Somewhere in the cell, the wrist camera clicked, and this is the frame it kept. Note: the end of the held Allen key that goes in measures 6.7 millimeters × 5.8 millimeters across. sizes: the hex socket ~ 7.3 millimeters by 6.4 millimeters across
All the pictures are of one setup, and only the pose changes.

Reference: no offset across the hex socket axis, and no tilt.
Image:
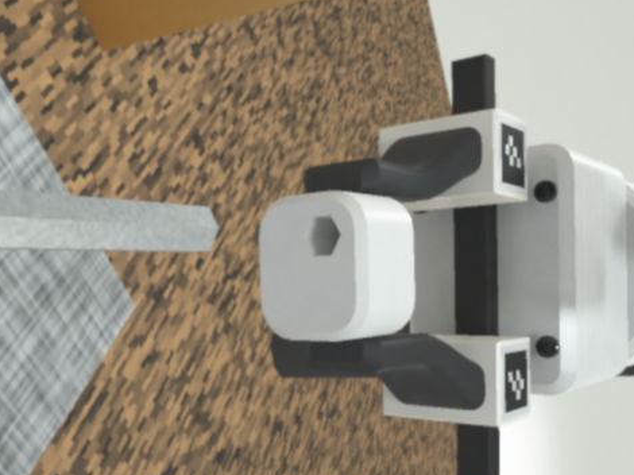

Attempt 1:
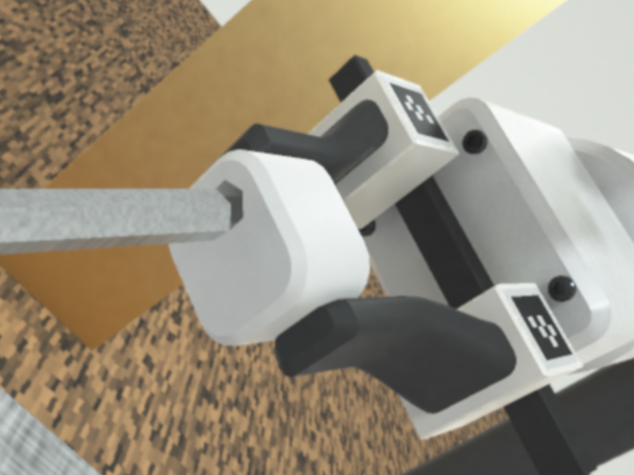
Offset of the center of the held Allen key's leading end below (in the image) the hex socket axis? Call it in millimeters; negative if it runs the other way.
1
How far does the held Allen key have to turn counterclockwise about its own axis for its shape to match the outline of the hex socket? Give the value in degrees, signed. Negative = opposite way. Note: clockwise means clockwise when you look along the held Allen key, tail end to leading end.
10
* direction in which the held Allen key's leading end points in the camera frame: [0.70, -0.10, 0.70]

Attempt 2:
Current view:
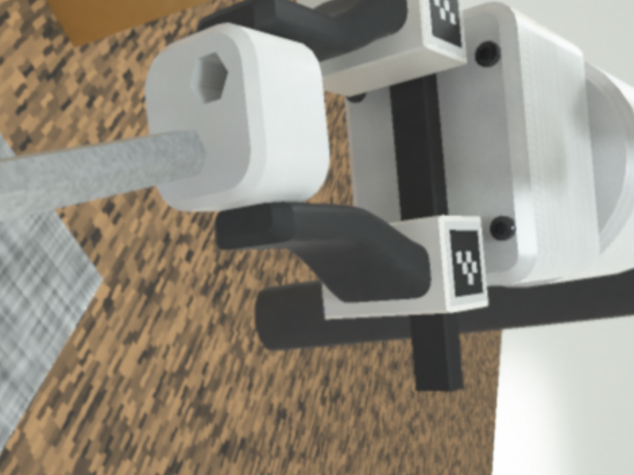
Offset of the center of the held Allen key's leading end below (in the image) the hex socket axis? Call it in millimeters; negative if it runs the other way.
10
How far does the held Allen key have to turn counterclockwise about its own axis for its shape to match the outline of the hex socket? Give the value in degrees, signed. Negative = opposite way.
12
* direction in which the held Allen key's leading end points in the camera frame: [0.61, -0.27, 0.75]

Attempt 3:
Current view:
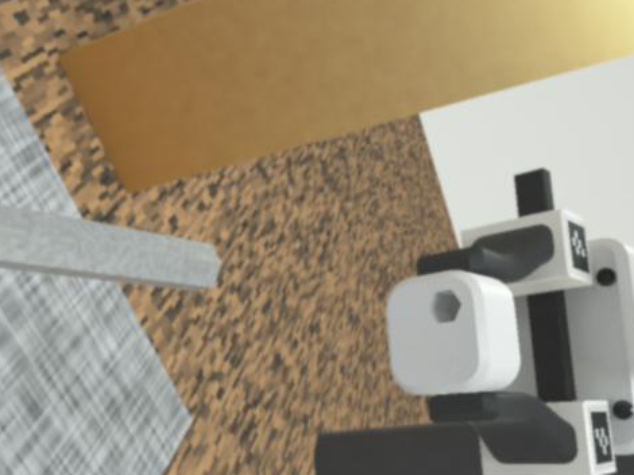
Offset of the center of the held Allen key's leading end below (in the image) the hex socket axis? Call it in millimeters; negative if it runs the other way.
0
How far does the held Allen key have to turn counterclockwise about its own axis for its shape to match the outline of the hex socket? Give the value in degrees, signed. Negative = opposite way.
0
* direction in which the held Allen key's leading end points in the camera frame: [0.66, 0.08, 0.75]

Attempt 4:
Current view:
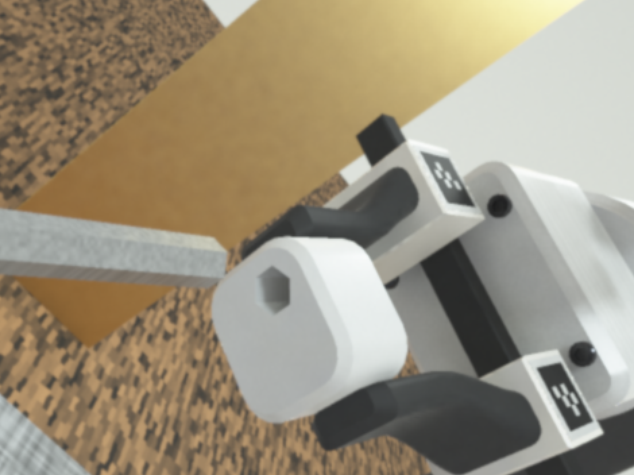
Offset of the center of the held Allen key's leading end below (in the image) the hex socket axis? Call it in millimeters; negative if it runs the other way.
-4
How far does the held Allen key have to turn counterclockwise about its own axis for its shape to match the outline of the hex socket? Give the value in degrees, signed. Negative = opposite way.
6
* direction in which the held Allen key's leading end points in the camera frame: [0.69, 0.04, 0.73]

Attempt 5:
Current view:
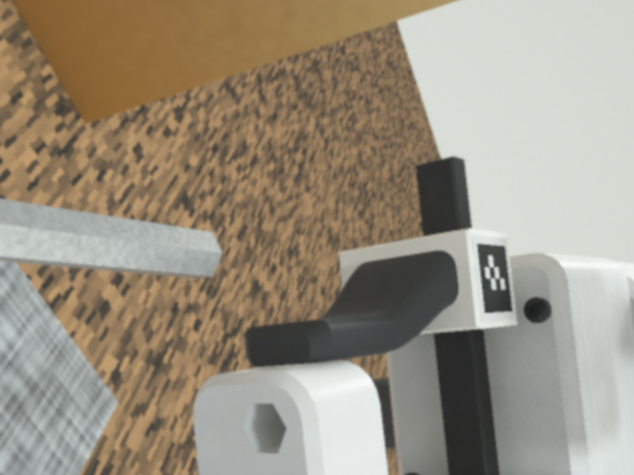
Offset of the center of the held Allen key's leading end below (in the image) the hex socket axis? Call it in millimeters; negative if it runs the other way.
-23
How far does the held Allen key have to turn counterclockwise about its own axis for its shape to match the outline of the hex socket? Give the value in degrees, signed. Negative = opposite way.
3
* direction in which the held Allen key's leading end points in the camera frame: [0.66, 0.05, 0.75]

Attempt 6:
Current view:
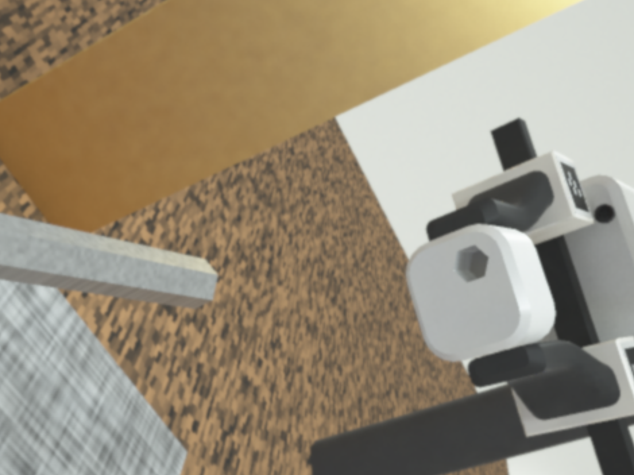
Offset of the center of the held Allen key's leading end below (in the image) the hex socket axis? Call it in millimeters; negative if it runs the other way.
4
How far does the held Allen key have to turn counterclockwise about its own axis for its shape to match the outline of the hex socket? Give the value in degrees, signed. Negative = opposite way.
-3
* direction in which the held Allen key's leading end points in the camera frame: [0.65, 0.12, 0.75]
